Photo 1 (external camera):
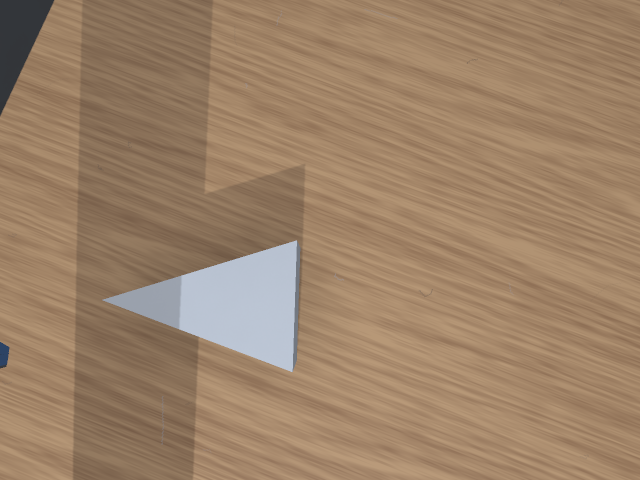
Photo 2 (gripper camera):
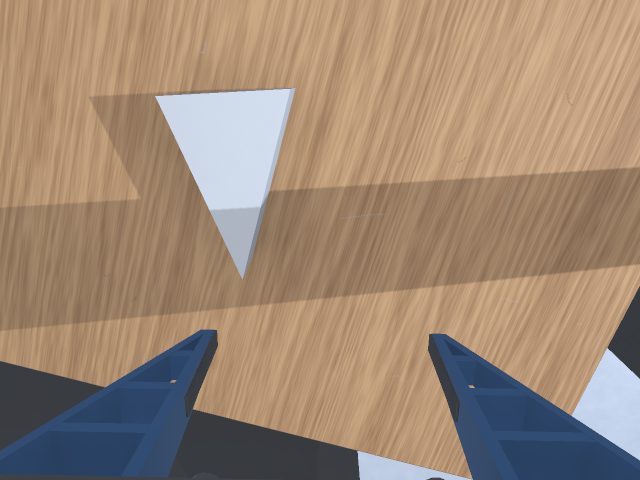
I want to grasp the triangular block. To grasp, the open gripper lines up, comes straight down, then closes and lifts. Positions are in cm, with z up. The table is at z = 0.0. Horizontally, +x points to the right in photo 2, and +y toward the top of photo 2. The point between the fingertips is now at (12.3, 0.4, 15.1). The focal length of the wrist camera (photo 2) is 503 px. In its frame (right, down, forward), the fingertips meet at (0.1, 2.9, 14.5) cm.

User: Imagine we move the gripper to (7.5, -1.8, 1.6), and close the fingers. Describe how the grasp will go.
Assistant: It's held firmly, and lifts cleanly.

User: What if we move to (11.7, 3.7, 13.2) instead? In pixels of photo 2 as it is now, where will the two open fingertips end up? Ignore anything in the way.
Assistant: (203, 211) and (403, 214)

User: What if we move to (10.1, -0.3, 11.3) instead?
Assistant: (179, 304) and (347, 307)

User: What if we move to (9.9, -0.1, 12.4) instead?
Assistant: (164, 311) and (341, 314)
